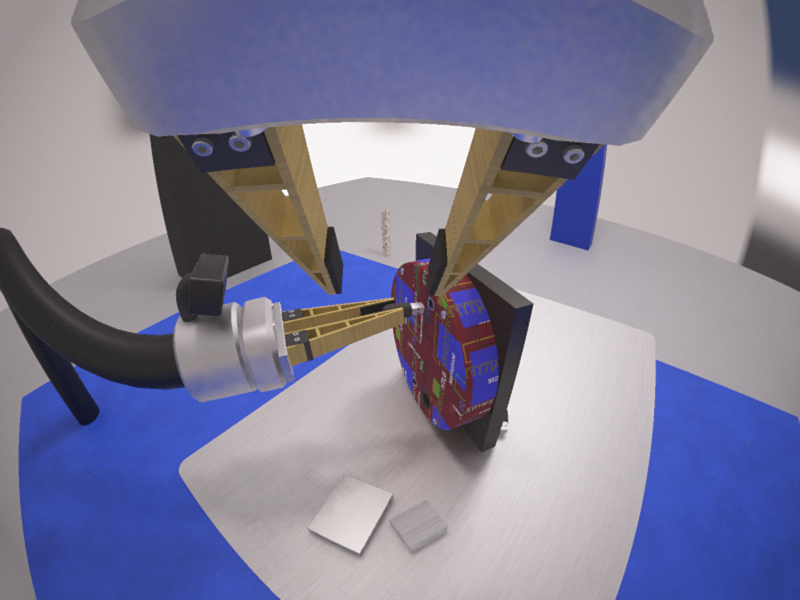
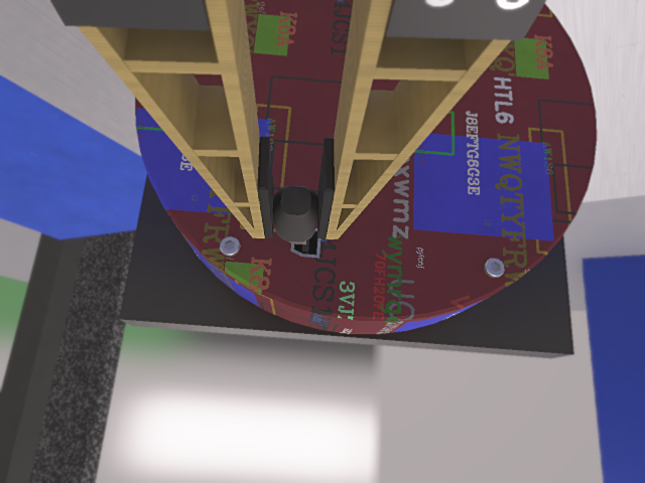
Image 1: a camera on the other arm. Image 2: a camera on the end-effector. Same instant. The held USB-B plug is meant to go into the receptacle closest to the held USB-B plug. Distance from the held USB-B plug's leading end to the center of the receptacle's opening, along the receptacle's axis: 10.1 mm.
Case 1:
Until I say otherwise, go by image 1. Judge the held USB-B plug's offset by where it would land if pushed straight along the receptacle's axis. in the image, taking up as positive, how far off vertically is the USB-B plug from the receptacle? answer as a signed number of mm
-1.9 mm
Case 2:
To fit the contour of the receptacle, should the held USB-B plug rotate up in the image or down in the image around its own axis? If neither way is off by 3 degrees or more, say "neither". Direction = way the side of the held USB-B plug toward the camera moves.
neither
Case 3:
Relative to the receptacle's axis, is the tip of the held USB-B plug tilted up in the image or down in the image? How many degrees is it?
6 degrees down
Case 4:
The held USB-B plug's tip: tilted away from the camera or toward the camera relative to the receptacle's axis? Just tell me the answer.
Away
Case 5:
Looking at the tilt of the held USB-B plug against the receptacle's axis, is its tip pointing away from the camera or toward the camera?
Away
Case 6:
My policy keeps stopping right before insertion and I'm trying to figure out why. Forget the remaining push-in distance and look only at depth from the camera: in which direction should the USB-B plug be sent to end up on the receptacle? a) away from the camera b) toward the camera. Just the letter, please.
a
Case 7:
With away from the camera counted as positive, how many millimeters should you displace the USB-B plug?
3.0 mm
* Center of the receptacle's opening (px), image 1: [431, 304]
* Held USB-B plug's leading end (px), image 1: [422, 308]
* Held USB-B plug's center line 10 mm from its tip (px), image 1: [411, 309]
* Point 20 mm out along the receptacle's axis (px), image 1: [410, 308]
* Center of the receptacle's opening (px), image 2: [306, 242]
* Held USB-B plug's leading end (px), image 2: [295, 231]
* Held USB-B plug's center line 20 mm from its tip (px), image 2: [295, 216]
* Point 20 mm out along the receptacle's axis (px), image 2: [307, 221]
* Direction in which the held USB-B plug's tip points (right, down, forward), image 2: [-0.05, 0.19, 0.98]
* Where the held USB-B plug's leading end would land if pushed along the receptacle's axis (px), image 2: [295, 241]
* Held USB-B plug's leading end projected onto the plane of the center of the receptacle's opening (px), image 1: [432, 305]
